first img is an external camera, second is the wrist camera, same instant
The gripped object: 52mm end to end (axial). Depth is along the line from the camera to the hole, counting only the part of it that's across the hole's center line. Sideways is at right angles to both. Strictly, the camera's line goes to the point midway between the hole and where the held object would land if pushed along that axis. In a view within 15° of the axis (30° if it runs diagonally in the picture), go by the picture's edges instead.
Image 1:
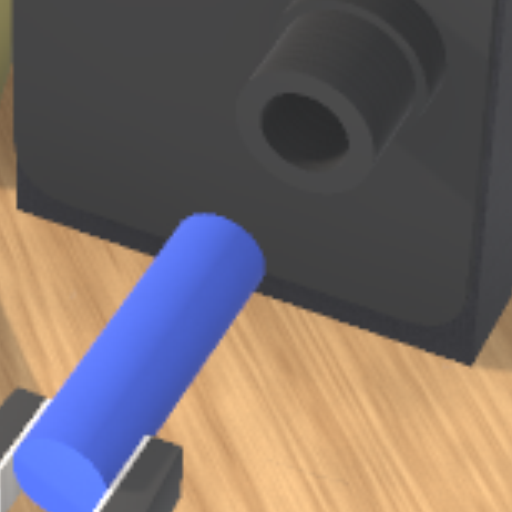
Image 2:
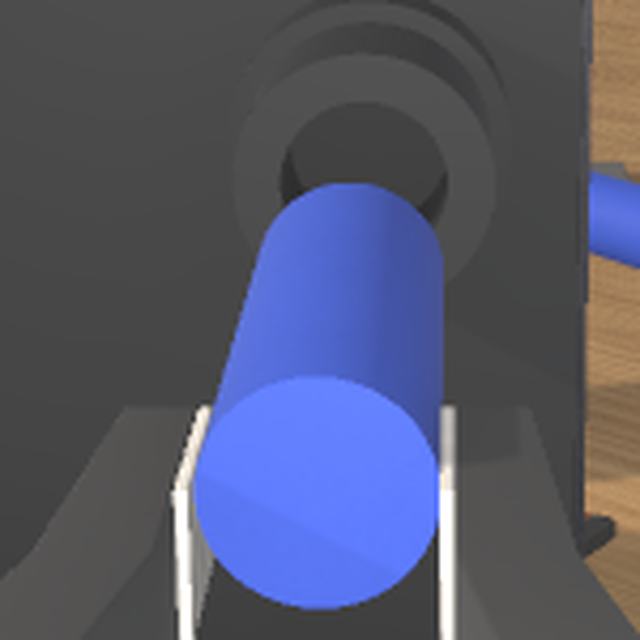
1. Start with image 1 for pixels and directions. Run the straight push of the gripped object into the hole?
Yes. It's lined up and straight, so slide it straight in.
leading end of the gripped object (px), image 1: (220, 253)
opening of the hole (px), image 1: (304, 132)
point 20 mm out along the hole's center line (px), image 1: (251, 208)
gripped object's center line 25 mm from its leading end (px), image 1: (146, 357)
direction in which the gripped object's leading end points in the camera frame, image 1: [0.37, -0.49, 0.79]
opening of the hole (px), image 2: (363, 184)
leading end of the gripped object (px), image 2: (351, 273)
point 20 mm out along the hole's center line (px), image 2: (355, 238)
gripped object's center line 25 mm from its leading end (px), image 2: (337, 365)
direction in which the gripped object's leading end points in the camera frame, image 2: [0.01, -0.33, 0.95]
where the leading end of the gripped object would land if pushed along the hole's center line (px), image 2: (364, 184)
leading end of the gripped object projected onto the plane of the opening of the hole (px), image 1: (304, 132)

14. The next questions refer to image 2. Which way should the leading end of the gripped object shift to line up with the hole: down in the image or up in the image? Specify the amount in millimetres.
0.0 mm
